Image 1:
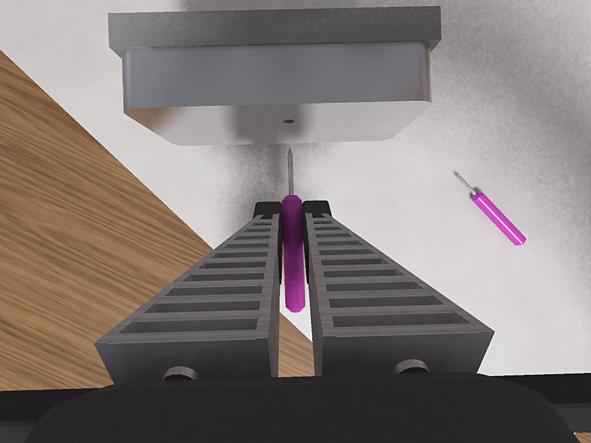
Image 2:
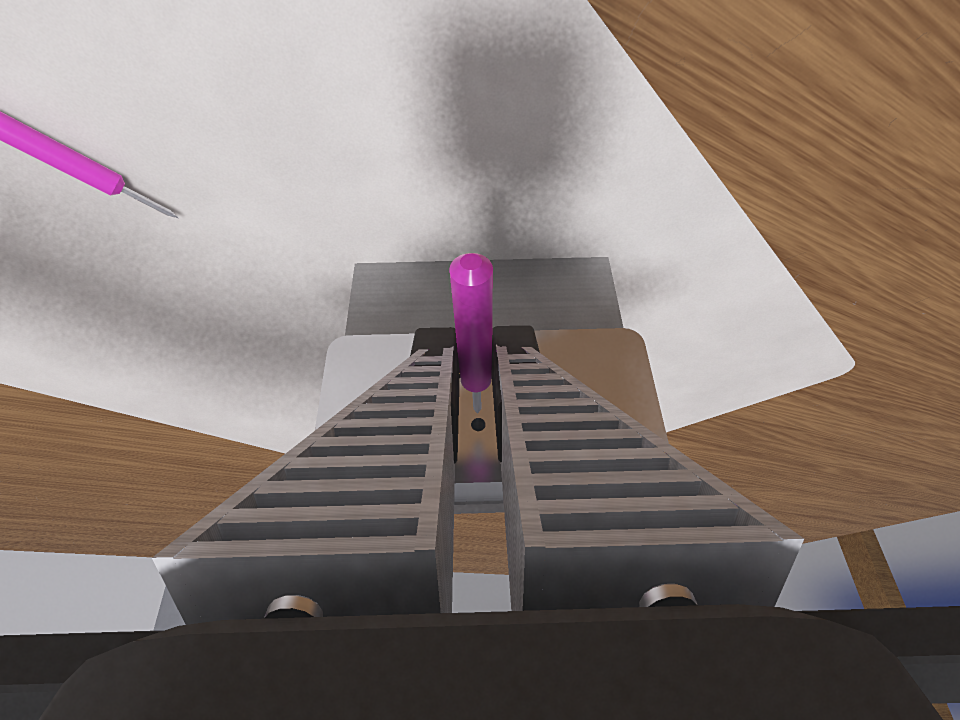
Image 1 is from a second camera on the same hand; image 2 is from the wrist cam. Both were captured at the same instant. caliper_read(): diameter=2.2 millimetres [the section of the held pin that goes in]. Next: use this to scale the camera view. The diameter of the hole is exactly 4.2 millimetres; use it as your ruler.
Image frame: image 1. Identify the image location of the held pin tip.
(289, 147)
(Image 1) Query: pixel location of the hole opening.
(288, 121)
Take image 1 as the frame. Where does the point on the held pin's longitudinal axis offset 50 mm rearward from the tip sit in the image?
(294, 284)
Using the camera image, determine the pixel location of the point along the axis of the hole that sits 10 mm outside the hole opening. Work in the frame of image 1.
(289, 148)
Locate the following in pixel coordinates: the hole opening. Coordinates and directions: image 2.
(478, 424)
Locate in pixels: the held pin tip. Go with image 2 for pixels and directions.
(477, 413)
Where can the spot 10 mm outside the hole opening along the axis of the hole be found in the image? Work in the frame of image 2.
(477, 409)
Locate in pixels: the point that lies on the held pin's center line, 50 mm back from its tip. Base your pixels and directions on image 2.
(472, 297)
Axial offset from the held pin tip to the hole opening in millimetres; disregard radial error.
10 mm
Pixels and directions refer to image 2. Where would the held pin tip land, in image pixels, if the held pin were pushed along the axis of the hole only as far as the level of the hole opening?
(478, 427)
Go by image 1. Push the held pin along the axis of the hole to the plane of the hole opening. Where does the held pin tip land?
(289, 120)
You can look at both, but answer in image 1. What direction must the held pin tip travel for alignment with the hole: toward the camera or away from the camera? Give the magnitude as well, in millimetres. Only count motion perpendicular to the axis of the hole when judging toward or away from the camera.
away, 1 mm
